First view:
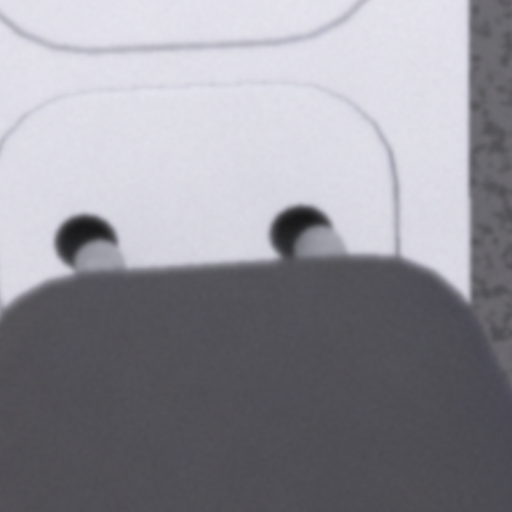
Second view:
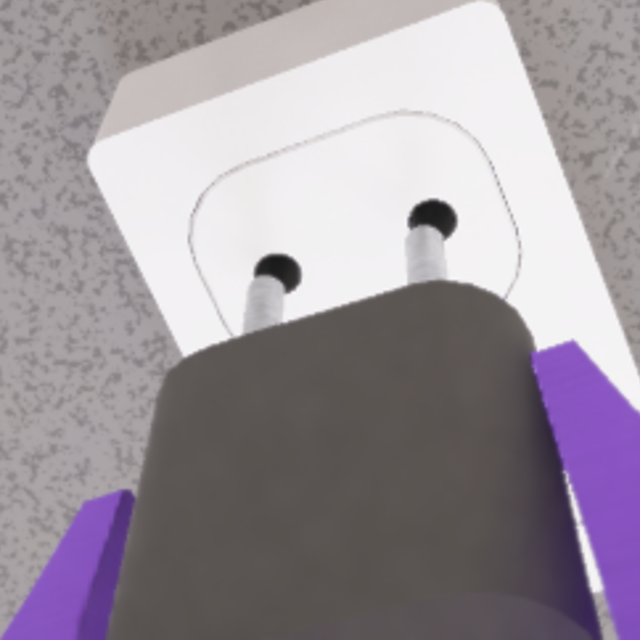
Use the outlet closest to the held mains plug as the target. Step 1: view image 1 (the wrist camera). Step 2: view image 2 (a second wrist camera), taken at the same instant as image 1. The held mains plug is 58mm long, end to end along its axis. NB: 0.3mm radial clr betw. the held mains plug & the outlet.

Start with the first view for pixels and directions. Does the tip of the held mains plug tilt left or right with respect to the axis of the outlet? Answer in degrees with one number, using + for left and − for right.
2.8
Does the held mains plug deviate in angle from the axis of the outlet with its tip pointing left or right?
Left
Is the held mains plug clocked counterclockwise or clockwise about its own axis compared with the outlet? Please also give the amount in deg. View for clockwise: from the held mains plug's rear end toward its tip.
0.0°
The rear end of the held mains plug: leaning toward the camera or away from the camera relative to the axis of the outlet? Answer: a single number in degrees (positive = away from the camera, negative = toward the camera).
-3.7
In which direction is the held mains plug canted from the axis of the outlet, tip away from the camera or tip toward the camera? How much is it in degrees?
3.7° away
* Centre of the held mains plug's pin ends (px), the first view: [209, 254]
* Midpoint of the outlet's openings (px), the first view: [193, 238]
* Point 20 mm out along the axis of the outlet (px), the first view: [197, 369]
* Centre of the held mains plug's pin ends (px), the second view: [343, 265]
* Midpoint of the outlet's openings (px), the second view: [354, 248]
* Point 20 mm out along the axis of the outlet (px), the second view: [360, 349]
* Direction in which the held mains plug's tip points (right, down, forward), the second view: [0.06, -0.38, 0.92]
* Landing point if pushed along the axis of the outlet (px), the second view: [343, 251]
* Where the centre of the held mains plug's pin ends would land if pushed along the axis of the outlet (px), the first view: [209, 237]
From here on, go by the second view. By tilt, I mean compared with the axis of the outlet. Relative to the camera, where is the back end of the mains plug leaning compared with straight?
Away from the camera
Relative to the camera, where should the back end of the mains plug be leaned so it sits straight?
Toward the camera
